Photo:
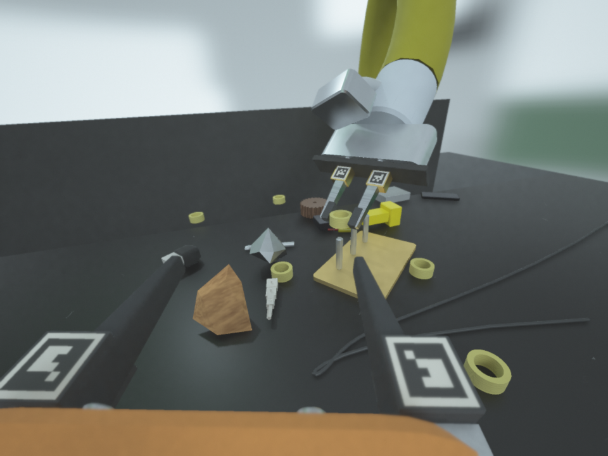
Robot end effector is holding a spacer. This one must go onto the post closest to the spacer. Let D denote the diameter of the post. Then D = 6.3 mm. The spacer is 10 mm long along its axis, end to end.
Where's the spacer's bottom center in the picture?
(340, 224)
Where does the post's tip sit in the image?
(339, 237)
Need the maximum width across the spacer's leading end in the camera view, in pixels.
23 px
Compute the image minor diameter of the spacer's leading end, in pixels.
10 px
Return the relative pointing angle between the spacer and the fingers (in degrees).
50.0°
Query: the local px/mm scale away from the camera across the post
0.5
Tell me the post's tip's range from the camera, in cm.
23.1 cm
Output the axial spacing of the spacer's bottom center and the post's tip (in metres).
0.0104 m
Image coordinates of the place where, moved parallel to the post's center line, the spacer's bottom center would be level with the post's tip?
(340, 233)
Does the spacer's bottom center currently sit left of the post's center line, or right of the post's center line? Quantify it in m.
right, 0.0010 m
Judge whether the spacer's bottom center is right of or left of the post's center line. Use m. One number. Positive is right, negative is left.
0.0010
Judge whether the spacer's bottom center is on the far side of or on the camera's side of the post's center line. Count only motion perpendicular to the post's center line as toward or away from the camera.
far side
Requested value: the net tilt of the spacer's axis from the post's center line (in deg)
0.2°
